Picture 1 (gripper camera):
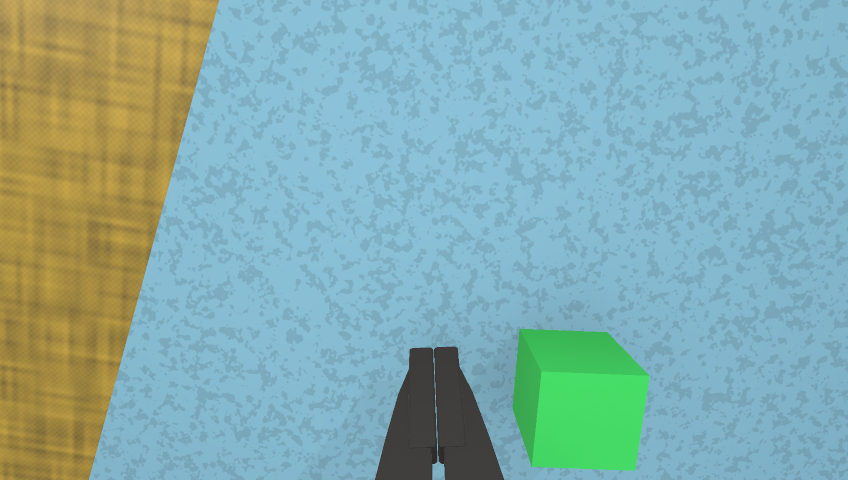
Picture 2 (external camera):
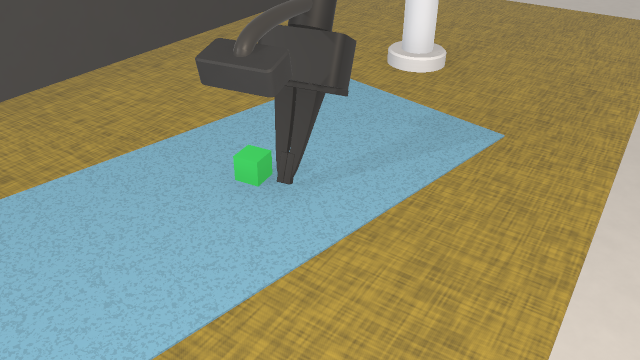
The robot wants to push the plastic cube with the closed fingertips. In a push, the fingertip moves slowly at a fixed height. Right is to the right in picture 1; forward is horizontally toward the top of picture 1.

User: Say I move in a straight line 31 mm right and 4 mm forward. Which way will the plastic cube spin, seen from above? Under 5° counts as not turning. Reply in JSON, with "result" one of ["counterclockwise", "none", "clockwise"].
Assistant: {"result": "clockwise"}

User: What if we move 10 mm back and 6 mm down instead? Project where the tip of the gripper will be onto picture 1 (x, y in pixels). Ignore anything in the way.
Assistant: [434, 378]
